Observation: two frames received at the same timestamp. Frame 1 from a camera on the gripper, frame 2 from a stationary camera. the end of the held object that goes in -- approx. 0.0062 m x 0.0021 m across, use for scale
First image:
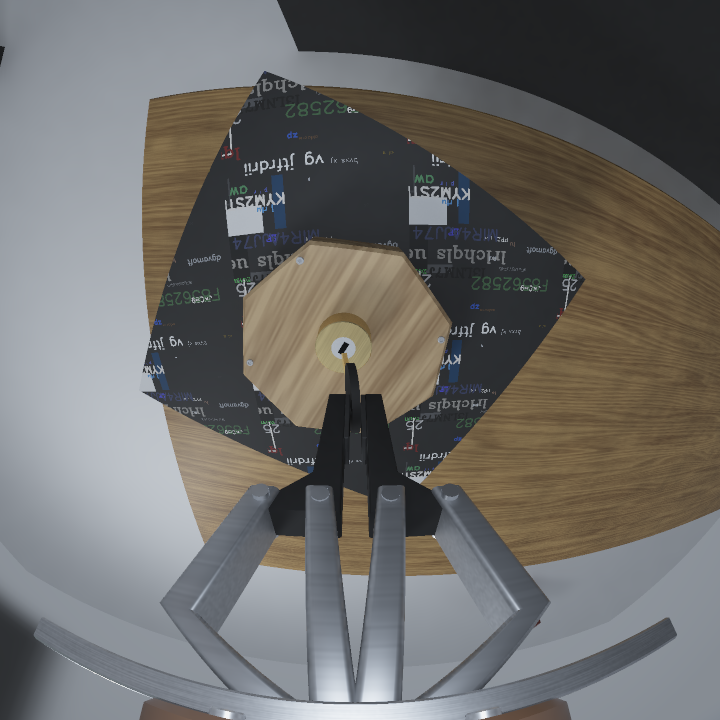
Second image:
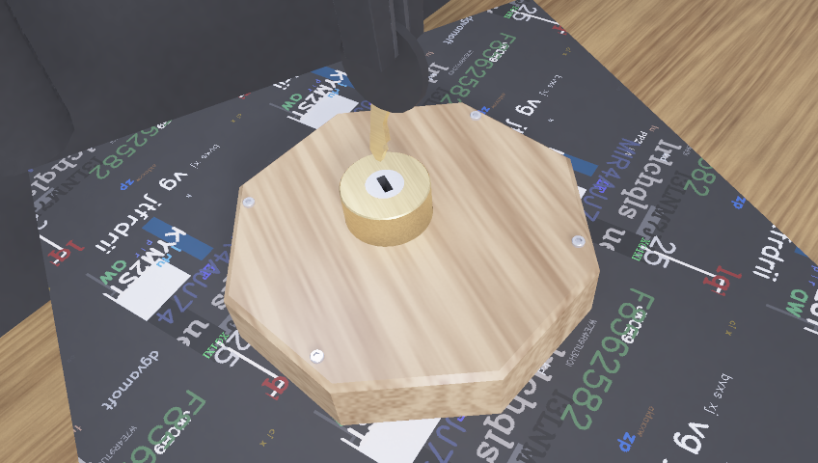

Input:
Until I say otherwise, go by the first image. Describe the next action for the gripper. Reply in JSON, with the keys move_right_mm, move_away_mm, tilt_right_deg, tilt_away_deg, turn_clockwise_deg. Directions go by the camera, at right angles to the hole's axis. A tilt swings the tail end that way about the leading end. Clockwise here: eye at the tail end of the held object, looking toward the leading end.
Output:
{"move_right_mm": -0.5, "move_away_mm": 1.0, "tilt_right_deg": -8, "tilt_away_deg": -4, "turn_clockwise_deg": 30}
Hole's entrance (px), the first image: (343,348)
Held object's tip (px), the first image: (343,355)
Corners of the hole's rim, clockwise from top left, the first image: (344,341), (349,344), (342,355), (337,352)
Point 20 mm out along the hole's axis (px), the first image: (342,366)
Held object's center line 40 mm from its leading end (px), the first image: (354,408)
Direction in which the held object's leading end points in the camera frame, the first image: [-0.13, -0.51, 0.85]
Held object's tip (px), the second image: (379,158)
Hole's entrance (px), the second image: (384,183)
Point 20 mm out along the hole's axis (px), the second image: (377,137)
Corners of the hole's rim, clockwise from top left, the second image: (375,178), (384,175), (393,189), (385,192)
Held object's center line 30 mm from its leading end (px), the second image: (383,75)
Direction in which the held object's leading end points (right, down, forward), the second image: [-0.06, 0.68, 0.73]
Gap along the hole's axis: 10.1 mm
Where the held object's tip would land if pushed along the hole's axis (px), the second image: (383,181)
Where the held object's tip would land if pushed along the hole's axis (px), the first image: (344,346)
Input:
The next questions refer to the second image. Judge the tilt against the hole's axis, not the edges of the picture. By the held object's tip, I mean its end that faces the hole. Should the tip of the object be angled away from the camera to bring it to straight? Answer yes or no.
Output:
yes
